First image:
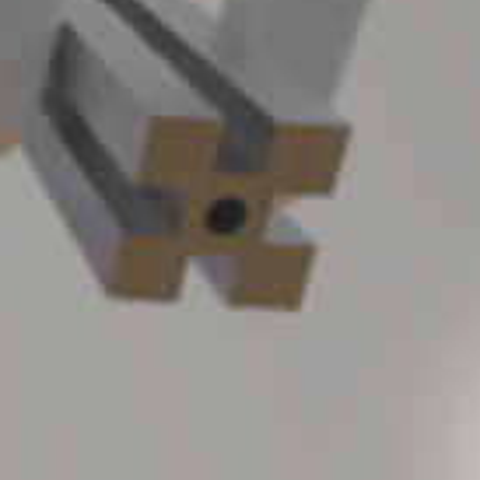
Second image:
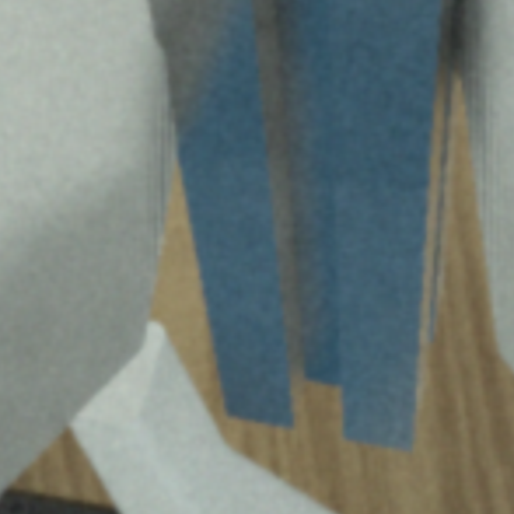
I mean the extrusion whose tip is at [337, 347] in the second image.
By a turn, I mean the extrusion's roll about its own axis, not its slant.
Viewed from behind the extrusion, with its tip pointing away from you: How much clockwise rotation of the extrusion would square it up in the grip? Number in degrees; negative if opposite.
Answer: -11

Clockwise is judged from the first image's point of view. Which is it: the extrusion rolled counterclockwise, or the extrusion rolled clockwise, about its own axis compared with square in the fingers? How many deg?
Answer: 11° counterclockwise

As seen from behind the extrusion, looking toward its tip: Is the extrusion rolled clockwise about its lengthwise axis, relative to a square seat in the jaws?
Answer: yes
